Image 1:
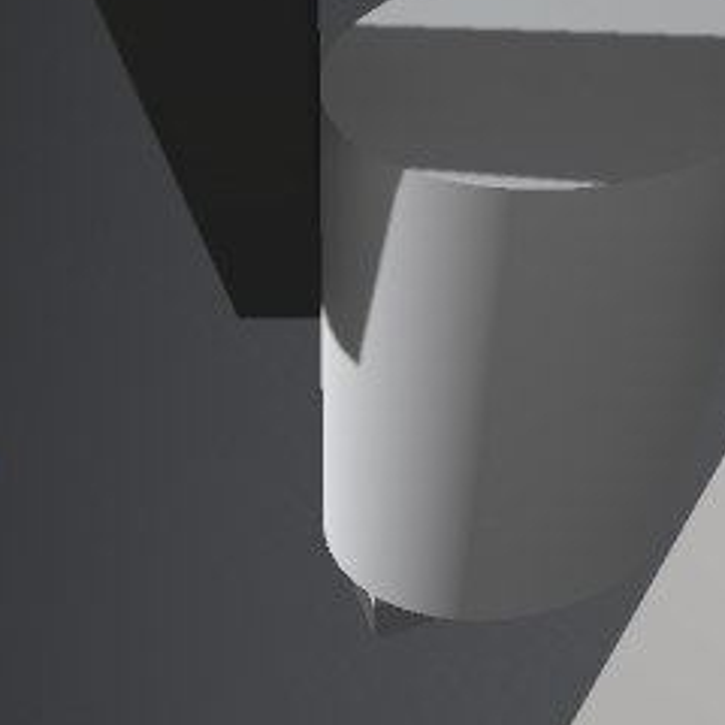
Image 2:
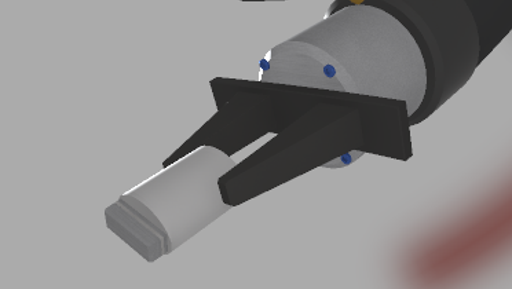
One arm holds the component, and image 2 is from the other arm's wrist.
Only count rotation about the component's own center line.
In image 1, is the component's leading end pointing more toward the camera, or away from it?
Away

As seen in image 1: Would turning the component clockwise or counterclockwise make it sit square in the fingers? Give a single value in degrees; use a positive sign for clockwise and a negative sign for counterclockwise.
20

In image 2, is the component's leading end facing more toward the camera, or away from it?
Toward
